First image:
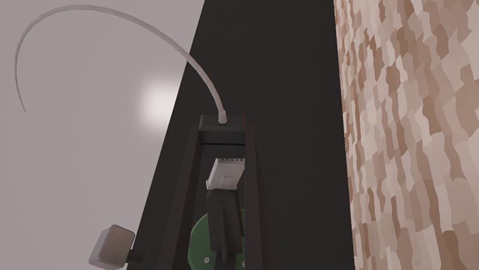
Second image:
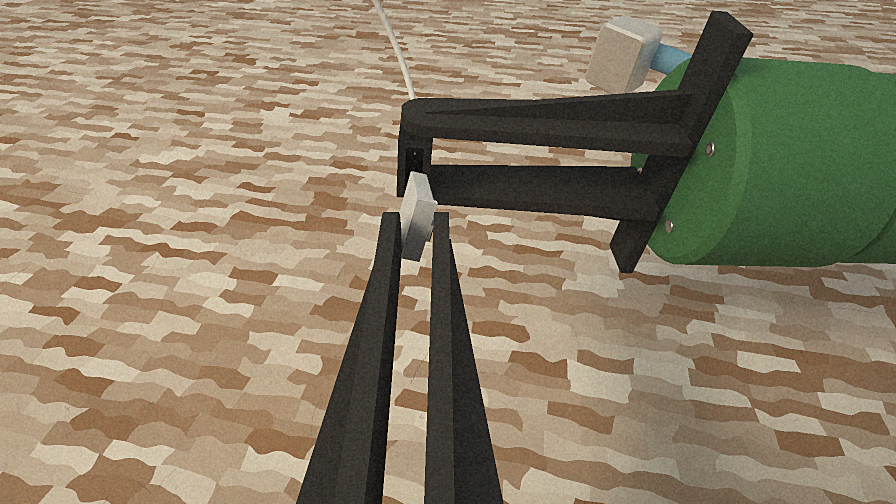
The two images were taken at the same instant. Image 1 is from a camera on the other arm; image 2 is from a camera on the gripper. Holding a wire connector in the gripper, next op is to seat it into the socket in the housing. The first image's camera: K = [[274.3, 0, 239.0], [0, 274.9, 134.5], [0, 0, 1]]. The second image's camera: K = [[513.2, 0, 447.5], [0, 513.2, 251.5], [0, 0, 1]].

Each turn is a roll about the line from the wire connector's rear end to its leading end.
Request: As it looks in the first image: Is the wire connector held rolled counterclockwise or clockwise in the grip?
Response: Counterclockwise

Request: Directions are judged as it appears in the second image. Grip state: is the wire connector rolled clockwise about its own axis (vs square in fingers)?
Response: Yes

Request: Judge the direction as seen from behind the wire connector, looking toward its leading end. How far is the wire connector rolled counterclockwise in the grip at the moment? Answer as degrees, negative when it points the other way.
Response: -17

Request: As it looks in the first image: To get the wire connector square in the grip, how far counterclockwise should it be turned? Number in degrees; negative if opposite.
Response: -17
